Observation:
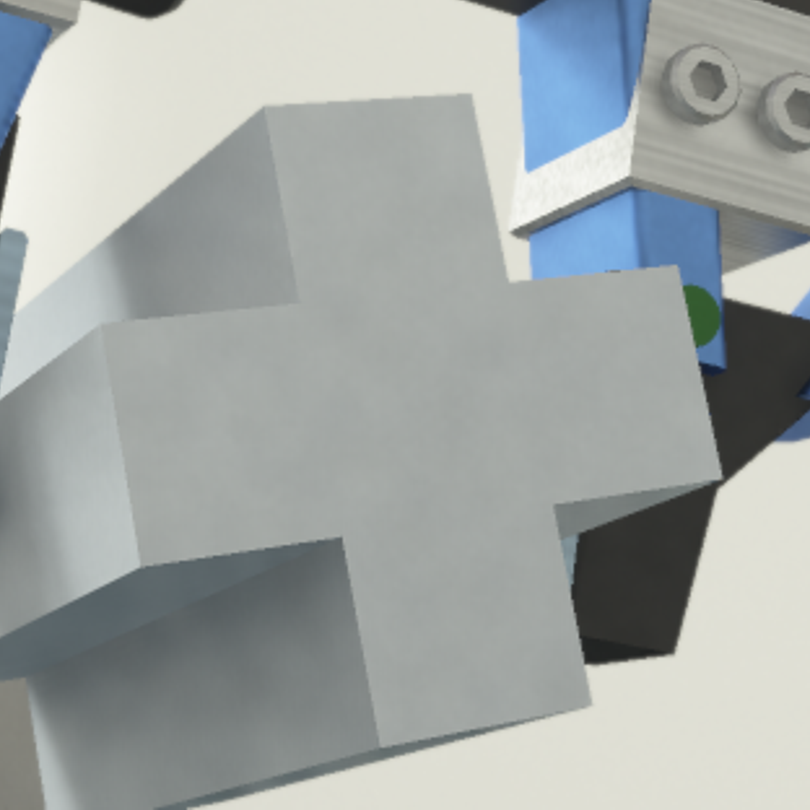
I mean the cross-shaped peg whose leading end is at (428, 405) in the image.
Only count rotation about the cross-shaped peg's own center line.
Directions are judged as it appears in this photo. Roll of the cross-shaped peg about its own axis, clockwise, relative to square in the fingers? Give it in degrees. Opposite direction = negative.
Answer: -19

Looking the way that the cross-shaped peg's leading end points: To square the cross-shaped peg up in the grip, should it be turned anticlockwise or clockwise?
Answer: Anticlockwise

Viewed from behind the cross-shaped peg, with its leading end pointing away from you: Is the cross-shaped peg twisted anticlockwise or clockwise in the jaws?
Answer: Clockwise

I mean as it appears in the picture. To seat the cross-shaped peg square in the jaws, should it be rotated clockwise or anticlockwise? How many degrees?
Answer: Clockwise, 19°
